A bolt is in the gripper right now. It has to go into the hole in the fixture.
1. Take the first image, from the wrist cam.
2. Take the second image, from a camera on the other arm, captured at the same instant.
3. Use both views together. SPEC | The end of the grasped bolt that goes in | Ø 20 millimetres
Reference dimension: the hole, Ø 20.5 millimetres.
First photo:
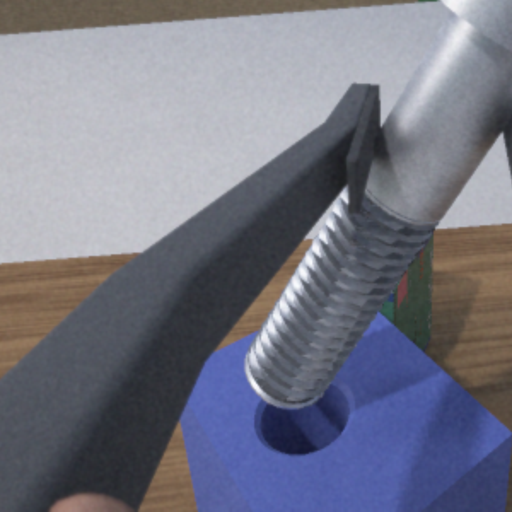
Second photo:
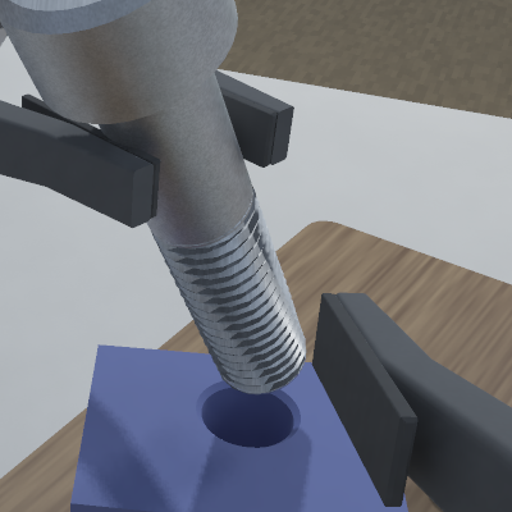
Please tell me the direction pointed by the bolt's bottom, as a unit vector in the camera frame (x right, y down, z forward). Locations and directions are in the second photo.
[0.36, 0.52, 0.77]
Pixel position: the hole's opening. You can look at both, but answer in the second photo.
(248, 411)
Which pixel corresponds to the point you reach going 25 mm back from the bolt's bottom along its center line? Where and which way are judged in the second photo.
(236, 294)
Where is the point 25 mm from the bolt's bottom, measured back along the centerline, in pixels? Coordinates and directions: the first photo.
(334, 294)
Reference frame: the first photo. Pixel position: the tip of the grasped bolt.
(285, 371)
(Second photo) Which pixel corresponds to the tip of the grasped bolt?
(262, 356)
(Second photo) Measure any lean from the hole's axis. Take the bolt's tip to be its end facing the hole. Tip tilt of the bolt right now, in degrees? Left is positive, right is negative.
-16°
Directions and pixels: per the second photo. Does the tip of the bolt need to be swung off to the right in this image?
No.
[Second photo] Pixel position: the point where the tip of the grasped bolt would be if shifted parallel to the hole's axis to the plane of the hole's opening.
(254, 402)
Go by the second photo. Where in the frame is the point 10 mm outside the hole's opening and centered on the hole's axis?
(253, 377)
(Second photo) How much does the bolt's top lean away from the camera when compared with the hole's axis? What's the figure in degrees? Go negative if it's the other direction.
-24
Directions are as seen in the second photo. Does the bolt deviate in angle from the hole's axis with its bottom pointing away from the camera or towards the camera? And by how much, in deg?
24 degrees away
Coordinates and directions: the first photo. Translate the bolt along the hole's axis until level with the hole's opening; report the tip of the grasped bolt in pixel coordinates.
(289, 414)
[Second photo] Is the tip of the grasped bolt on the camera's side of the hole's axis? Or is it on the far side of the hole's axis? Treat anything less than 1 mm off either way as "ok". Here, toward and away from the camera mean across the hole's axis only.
Far side
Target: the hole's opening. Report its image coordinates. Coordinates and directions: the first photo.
(305, 411)
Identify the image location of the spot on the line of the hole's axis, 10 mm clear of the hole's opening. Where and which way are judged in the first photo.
(302, 379)
